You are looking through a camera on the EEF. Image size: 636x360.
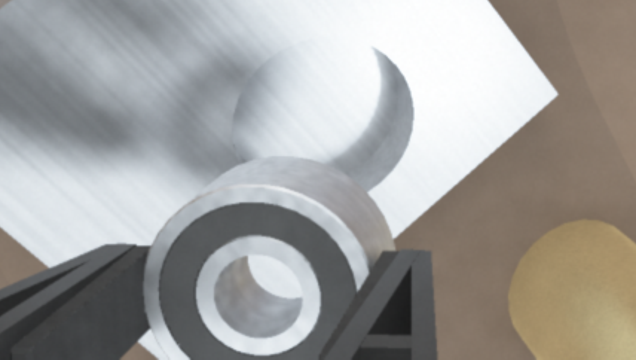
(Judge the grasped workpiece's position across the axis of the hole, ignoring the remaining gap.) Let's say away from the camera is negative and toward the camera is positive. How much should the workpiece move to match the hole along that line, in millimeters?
+3.2 mm

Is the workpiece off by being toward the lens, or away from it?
Away from the lens, 3.2 mm.

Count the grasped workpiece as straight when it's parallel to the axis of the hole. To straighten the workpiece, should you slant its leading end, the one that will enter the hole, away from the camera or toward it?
toward

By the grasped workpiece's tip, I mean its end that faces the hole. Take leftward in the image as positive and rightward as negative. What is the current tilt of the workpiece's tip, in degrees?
-24°

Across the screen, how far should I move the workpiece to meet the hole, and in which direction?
14.3 mm to the right

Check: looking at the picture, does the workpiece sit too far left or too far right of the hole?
Too far left
